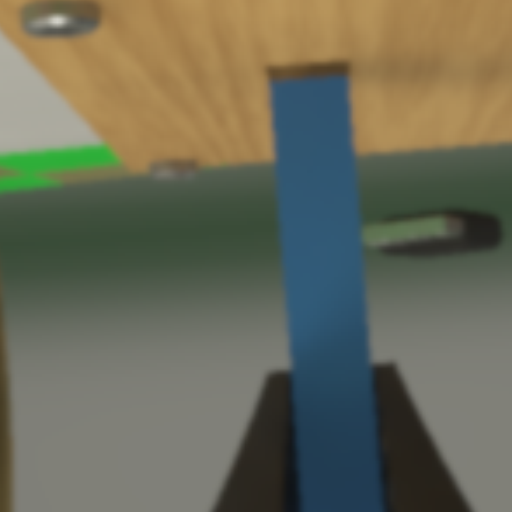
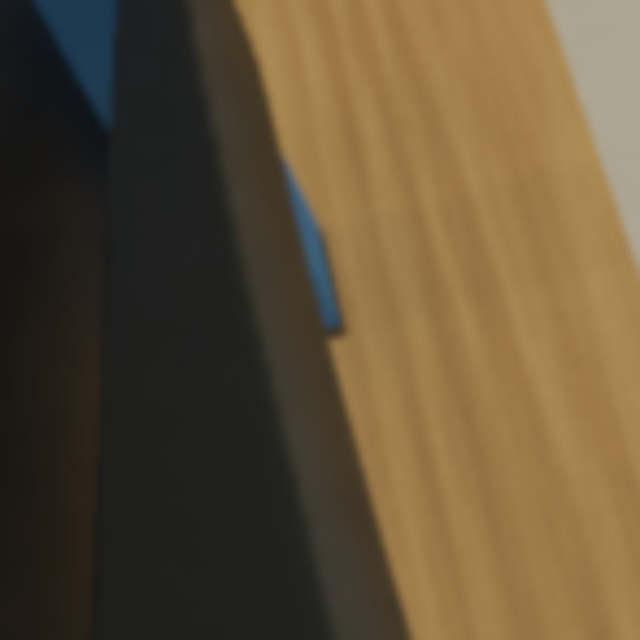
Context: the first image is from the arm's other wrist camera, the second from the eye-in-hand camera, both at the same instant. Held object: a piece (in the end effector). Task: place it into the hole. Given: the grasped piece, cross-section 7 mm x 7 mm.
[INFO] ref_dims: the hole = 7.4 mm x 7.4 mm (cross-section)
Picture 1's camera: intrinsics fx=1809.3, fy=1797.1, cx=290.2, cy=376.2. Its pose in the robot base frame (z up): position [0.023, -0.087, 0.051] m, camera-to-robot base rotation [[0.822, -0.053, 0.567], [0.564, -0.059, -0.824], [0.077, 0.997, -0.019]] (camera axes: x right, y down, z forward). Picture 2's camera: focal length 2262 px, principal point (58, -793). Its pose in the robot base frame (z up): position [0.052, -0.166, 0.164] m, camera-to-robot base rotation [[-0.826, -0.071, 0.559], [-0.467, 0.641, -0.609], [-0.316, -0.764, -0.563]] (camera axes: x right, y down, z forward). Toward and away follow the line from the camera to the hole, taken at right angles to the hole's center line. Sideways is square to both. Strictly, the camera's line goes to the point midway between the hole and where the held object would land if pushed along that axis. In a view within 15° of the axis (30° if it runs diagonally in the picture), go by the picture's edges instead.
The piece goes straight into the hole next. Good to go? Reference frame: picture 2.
Yes. It's lined up and straight, so guide it straight in.
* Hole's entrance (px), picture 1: (308, 71)
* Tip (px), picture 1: (309, 85)
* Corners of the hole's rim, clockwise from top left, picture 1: (265, 66), (350, 59), (350, 75), (269, 81)
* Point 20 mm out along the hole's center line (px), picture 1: (326, 292)
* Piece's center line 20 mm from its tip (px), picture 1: (326, 307)
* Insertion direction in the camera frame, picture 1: [-0.08, -1.00, 0.02]
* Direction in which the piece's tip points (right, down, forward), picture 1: [-0.08, -1.00, 0.02]
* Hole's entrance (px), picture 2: (281, 296)
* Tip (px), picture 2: (276, 288)
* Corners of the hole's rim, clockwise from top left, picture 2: (218, 259), (323, 227), (347, 335), (238, 367)
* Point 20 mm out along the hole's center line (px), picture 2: (196, 134)
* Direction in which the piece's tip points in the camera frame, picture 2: [0.31, 0.76, 0.56]
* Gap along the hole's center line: 1.3 mm
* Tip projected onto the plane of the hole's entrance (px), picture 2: (282, 298)
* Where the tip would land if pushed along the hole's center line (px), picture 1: (308, 70)
